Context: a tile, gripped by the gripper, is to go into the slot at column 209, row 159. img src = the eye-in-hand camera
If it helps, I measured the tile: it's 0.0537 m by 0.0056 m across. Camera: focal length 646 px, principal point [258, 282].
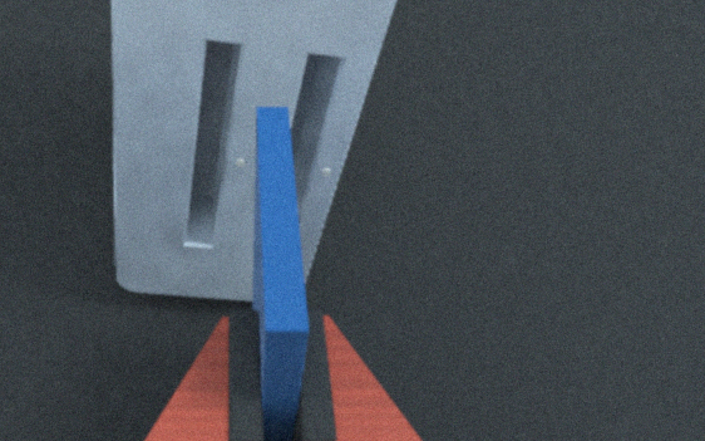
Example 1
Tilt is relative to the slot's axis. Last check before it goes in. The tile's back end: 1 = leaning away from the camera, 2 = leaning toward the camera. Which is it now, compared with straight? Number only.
1
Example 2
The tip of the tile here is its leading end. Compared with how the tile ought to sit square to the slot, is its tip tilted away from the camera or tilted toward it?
Toward it
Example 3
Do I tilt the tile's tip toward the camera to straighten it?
No.
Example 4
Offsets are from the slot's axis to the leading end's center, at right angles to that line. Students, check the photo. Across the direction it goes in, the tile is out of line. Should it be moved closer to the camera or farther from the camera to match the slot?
Closer
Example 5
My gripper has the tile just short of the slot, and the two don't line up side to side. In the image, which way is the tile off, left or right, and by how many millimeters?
Right, 12.3 mm
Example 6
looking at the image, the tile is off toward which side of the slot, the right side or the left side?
the right side
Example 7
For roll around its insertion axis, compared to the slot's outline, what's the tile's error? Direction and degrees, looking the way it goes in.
Counterclockwise 8°
